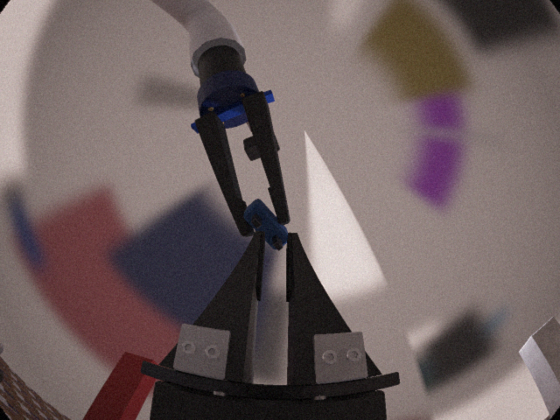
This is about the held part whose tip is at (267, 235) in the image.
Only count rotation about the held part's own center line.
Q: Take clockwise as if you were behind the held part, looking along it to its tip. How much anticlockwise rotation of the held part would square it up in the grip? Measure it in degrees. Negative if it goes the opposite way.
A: +20.6
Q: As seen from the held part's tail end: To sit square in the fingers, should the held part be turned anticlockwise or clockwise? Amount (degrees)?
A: 20.6° anticlockwise
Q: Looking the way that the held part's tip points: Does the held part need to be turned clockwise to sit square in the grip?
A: No
